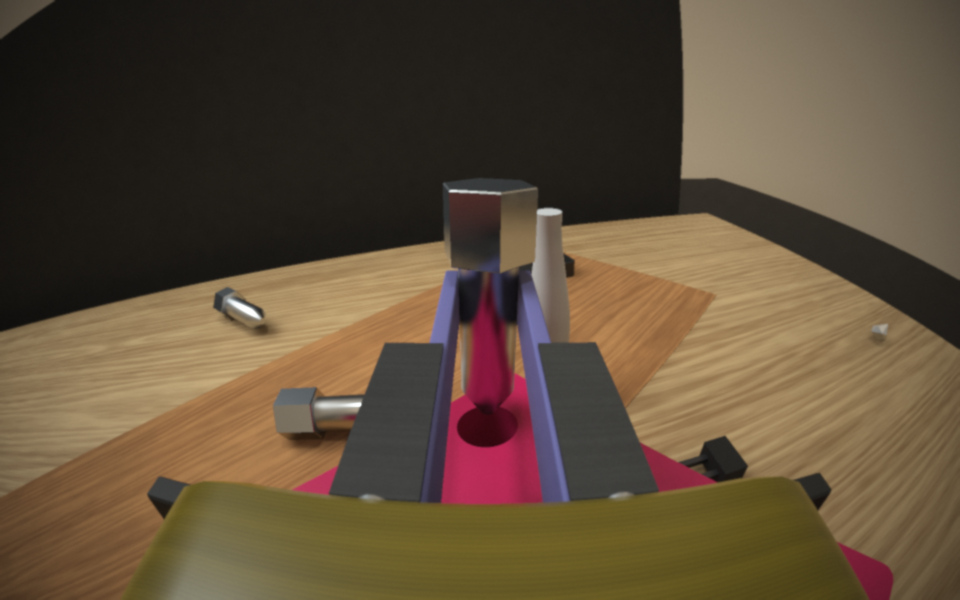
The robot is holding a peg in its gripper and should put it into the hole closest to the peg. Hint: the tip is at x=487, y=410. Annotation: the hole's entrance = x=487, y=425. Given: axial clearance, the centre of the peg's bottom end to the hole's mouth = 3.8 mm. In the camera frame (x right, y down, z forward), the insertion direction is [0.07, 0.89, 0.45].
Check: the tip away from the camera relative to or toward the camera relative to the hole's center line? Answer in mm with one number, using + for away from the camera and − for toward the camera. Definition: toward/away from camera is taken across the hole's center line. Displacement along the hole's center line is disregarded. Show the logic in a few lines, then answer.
Tip at x=487, y=410, hole at x=487, y=425
Gap along the axis ≈ 3.8 mm
Pushed straight in, it lands at x=488, y=416
Its miss has a component of 8.7 px away from the camera
Scale that way ≈ 1.57 px/mm
Offset = 8.7 / 1.57 = 5.5 mm
=> 5.5

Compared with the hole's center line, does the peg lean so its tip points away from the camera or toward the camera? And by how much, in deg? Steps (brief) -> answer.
Tip at x=487, y=410
50 mm back along its center line: x=488, y=304
If it were straight, that would be at x=479, y=307
The difference has a component of 1.9 px away from the camera
At about 1.25 px/mm, that's 1.9 / 1.25 = 1.5 mm
Its tail end leans asin(1.5 / 50) = 2° that way, so its tip points toward the camera
=> toward, 2 degrees

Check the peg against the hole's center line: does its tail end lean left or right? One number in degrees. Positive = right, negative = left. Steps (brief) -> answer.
Tip at x=487, y=410
50 mm back along its center line: x=488, y=304
If it were straight, that would be at x=479, y=307
The difference has a component of 9.1 px right
At about 2.72 px/mm, that's 9.1 / 2.72 = 3.3 mm
Its tail end leans asin(3.3 / 50) = 4° that way, so its tip points left
=> 4
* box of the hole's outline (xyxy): [456, 405, 517, 447]
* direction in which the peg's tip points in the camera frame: [0.00, 0.91, 0.42]
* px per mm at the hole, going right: 2.4
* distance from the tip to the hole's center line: 5.6 mm
